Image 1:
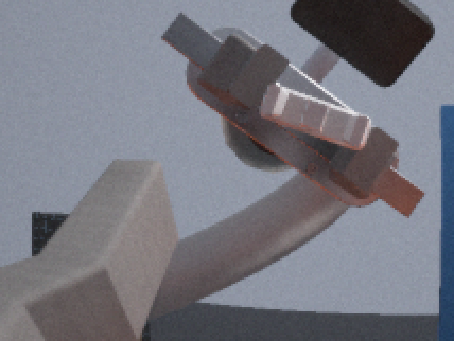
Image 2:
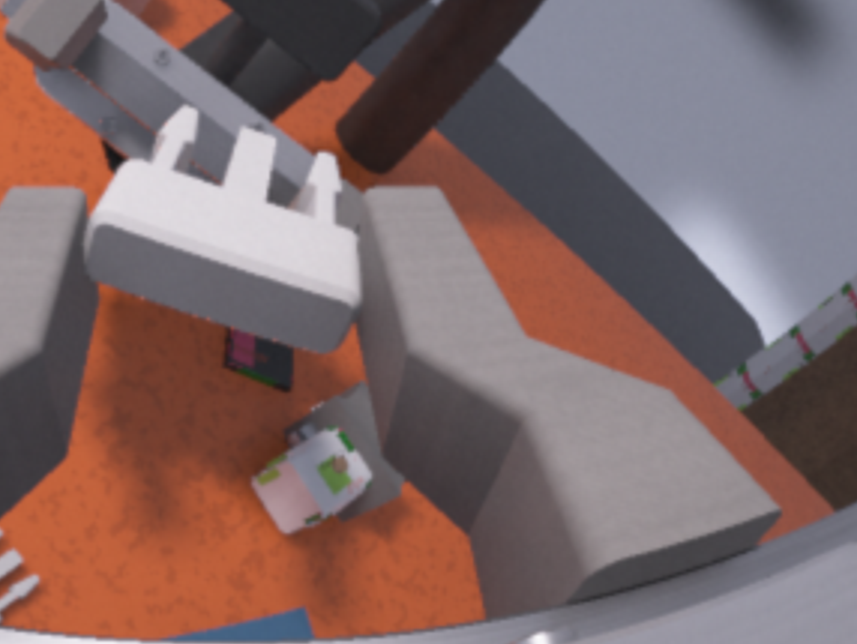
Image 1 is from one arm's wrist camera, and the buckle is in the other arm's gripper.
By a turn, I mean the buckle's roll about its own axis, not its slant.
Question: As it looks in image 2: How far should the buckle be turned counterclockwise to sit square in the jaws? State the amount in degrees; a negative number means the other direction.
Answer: 17
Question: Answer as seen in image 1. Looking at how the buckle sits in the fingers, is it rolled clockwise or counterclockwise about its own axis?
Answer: counterclockwise
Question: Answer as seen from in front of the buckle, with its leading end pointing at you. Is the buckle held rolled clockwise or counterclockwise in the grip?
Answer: counterclockwise
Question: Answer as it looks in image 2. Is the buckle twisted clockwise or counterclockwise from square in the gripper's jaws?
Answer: clockwise
